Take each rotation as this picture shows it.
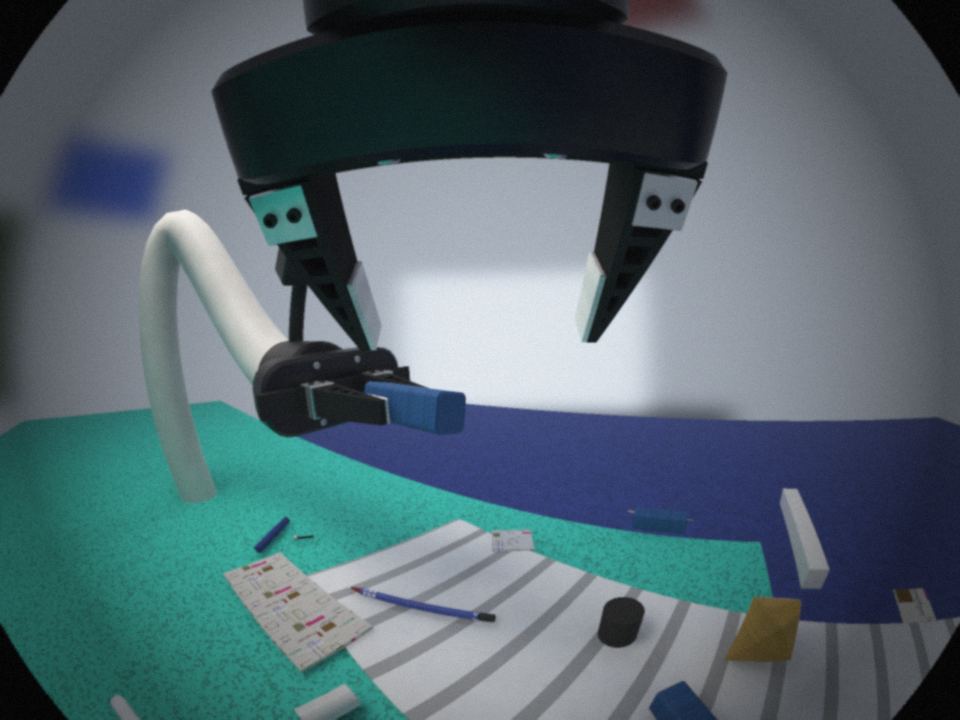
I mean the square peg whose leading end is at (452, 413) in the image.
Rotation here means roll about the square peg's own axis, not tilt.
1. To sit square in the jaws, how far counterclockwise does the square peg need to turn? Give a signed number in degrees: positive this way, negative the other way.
13
